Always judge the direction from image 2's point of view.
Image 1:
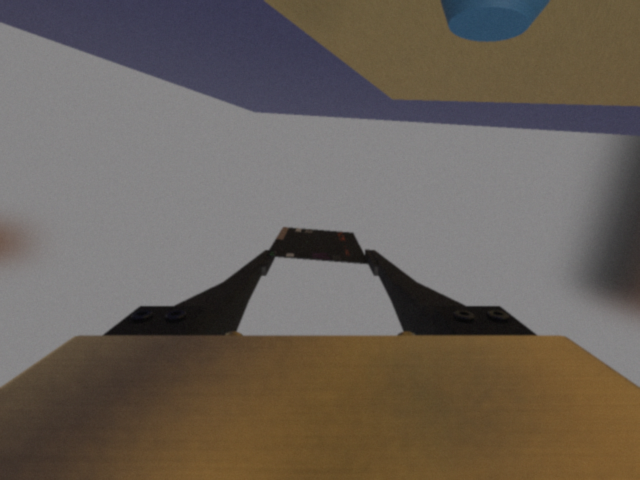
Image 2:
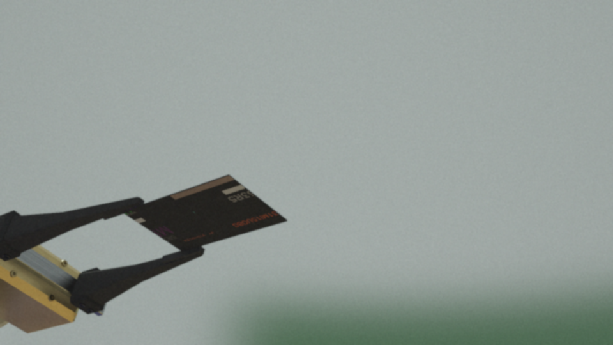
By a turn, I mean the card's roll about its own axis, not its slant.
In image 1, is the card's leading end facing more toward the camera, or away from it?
away

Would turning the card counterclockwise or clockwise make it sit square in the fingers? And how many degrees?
5° clockwise
